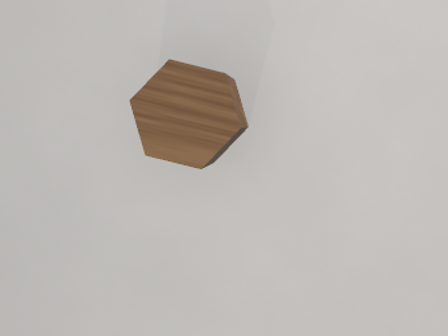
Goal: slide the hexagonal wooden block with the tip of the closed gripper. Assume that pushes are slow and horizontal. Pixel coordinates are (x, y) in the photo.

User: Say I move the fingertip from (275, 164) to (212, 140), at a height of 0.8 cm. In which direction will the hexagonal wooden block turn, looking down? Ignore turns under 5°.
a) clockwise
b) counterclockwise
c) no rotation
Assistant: a
